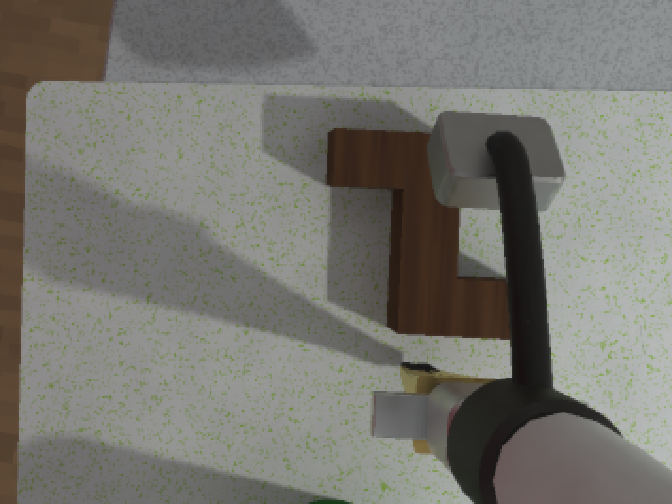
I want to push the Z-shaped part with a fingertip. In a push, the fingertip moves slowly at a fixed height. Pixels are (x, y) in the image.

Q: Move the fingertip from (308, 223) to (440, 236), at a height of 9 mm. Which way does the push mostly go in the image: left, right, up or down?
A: right

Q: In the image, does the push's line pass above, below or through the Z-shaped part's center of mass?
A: Through it

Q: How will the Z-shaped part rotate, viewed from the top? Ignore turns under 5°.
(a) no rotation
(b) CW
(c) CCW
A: a
